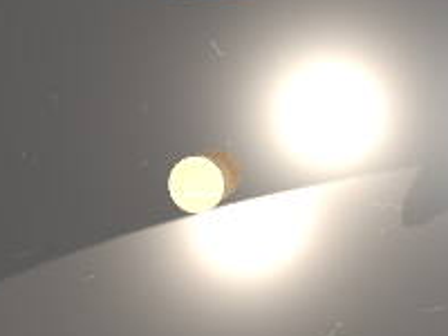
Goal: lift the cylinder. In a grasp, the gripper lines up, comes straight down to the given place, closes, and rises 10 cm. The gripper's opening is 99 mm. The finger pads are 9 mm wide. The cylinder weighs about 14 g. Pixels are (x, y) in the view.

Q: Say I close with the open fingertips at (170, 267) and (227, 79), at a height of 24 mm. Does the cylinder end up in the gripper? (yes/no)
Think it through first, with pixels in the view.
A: Way in: clear.
The fingers overlap it by 17 mm from their tips.
Width at the pads: 25 mm
Once gripped, the pads press on it head-on.
Weight: about 14 g
Center of mass: (206, 178), 5 mm horizontally from the middle of where it's gripped
The pads can hold that.
Answer: yes
